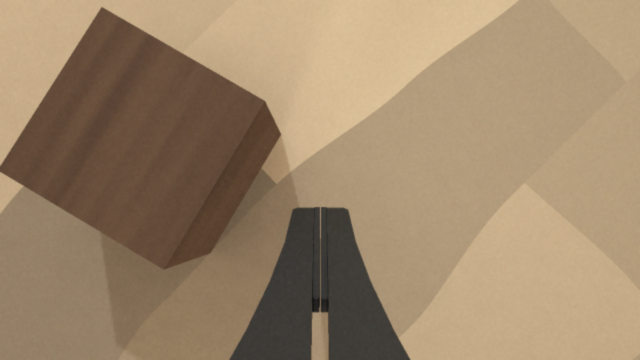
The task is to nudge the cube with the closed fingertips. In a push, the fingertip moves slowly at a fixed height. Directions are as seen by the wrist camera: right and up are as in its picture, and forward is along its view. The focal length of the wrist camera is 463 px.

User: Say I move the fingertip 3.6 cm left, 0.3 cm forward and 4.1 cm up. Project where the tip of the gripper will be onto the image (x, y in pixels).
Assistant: [200, 76]

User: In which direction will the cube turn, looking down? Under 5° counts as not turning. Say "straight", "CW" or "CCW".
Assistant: CCW
